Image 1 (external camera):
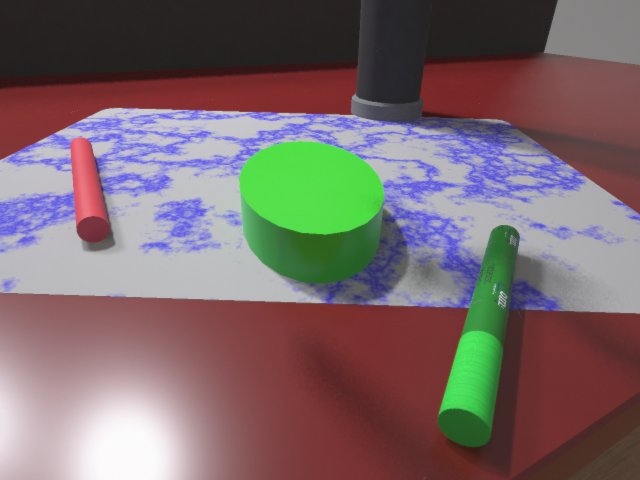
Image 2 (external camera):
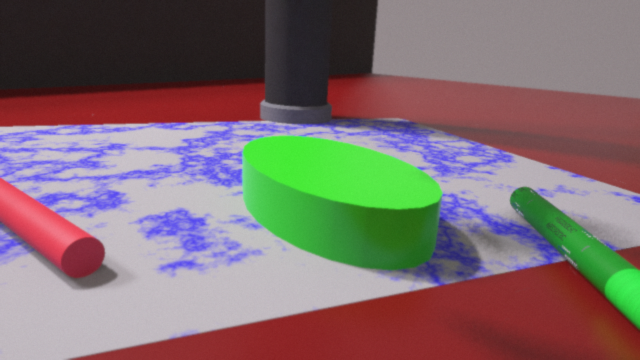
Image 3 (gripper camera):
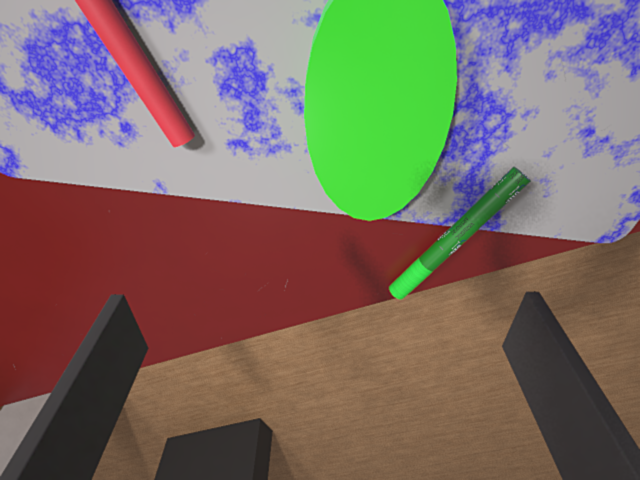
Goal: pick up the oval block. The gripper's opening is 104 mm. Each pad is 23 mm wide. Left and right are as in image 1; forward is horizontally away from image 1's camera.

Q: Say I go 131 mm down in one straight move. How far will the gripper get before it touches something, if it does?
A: All the way
